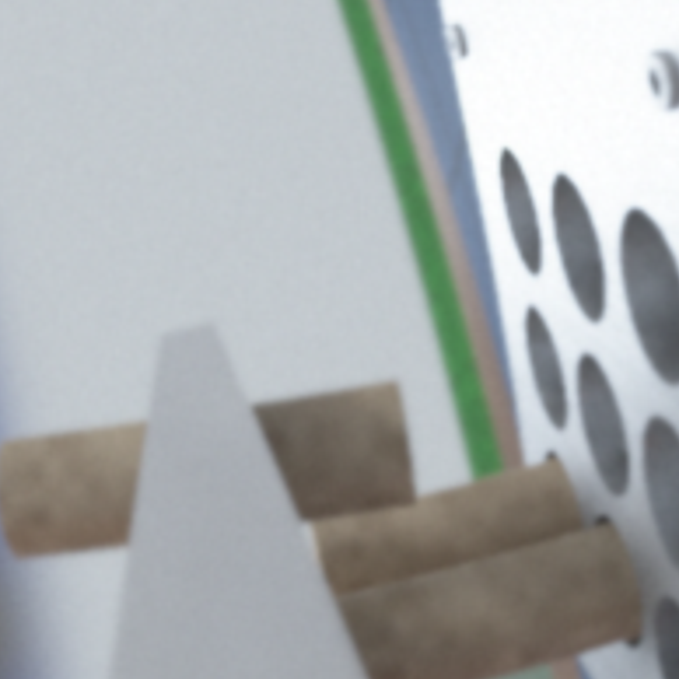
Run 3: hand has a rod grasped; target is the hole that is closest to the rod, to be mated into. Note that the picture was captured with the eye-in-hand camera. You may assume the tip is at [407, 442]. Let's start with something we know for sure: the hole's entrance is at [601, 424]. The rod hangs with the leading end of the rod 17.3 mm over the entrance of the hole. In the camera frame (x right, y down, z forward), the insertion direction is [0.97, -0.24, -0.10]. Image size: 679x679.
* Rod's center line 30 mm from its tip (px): [77, 491]
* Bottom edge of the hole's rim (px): [619, 497]
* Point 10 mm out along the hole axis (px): [496, 454]
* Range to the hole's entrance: 10.9 cm
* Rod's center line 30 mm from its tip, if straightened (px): [77, 518]
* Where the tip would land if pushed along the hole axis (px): [588, 392]
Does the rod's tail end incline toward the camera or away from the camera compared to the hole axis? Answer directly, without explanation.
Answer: Away
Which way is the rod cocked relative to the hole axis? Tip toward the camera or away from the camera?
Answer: Toward
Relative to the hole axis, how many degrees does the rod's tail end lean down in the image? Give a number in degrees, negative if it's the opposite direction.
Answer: -5
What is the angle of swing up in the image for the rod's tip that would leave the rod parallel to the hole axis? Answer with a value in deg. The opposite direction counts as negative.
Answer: +5
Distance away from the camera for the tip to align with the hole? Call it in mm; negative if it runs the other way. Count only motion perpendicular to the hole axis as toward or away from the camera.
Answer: -2
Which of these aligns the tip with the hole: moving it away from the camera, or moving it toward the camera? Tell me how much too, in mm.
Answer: Toward, 2 mm
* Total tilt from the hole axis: 6°
